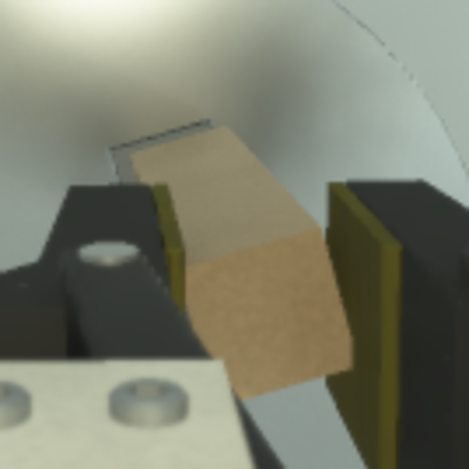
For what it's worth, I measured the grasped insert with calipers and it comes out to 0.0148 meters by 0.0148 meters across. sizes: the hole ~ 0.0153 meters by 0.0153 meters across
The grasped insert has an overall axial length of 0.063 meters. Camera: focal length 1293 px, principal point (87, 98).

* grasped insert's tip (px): (191, 186)
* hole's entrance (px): (174, 185)
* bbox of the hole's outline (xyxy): [110, 122, 238, 247]
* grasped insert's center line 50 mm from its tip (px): (246, 280)
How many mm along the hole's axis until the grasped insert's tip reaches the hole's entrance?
Hard to tell from nearly end-on: roughly 0 to 20 mm. A look from the side would settle it.
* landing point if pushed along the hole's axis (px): (189, 182)
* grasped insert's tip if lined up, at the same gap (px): (175, 190)
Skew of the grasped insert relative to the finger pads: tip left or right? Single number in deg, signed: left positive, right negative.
+3
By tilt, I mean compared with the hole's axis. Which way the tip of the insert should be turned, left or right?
It should be turned to the right.
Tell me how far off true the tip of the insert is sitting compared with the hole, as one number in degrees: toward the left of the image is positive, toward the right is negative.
3°
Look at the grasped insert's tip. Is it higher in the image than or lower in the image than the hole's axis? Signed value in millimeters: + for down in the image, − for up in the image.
-1
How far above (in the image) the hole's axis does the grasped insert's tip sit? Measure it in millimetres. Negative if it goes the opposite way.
+1
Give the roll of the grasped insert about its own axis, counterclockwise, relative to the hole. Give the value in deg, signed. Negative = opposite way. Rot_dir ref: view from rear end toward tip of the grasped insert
-1
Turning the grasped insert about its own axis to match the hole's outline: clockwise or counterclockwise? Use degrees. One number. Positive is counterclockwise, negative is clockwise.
+1
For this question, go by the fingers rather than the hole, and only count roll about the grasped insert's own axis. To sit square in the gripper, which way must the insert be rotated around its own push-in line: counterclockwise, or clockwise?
It must be rotated clockwise, by 15 degrees.
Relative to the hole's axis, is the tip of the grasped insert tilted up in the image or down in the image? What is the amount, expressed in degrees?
down, 1°
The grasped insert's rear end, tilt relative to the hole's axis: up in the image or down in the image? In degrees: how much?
up, 1°
